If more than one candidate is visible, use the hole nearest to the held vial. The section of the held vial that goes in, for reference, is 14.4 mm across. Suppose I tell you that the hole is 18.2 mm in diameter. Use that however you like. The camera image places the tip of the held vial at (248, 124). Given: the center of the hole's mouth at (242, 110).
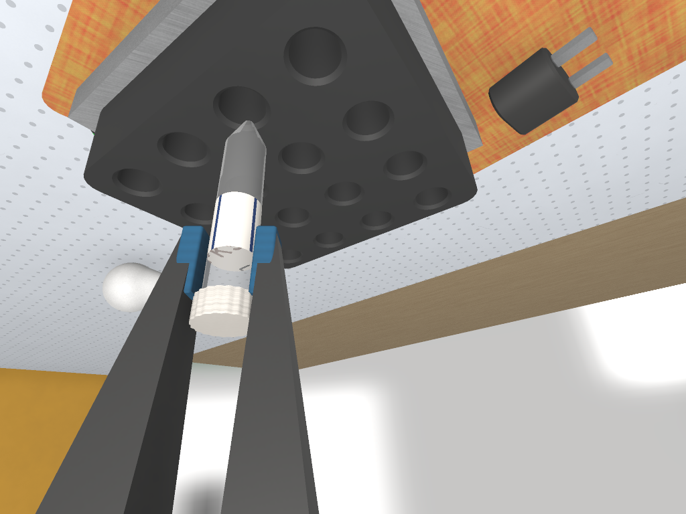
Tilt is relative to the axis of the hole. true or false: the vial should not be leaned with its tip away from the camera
true

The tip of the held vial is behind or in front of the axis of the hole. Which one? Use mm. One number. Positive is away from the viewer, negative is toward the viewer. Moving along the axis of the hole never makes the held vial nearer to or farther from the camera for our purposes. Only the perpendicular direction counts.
-1.2

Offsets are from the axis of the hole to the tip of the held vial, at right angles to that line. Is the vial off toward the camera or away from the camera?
toward the camera

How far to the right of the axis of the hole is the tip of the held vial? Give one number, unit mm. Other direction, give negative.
2.6

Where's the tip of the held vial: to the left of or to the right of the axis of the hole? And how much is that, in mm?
Right, 2.6 mm

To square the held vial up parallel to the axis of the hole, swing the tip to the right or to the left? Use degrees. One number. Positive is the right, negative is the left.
-3

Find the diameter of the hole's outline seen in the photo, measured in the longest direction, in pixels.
49 px

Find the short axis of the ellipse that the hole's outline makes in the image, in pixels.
36 px

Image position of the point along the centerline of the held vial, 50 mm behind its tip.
(235, 232)

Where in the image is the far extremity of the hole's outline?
(241, 127)

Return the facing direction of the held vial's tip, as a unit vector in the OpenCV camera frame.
[-0.05, -0.86, 0.50]

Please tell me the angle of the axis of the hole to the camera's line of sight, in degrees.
43 degrees

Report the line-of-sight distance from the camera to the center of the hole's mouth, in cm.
16.0 cm

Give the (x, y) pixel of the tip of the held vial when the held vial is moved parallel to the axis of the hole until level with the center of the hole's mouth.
(249, 108)

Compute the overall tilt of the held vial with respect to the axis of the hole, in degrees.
6 degrees
